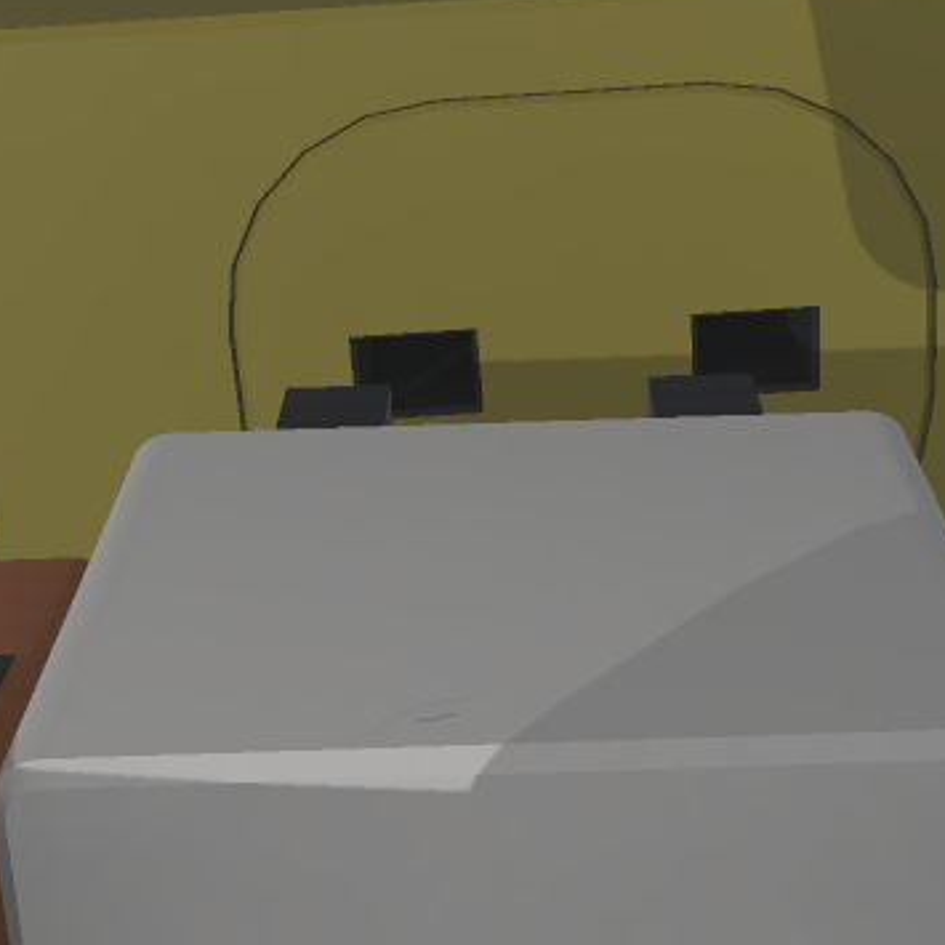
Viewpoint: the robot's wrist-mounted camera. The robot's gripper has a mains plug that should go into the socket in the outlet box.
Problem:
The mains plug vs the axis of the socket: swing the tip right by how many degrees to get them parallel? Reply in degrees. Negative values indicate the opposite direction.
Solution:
0

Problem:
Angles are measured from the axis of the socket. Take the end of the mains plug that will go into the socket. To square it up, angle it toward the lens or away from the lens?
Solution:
Toward the lens

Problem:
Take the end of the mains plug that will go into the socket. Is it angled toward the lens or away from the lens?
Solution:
Away from the lens

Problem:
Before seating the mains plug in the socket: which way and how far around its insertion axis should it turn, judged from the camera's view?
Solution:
counterclockwise 2°
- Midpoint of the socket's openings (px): (586, 363)
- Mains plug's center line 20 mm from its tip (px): (523, 559)
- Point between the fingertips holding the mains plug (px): (523, 626)
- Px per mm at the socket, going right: 15.4
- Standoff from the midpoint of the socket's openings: 6.6 mm
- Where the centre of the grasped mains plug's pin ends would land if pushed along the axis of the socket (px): (518, 364)
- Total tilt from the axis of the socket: 2°
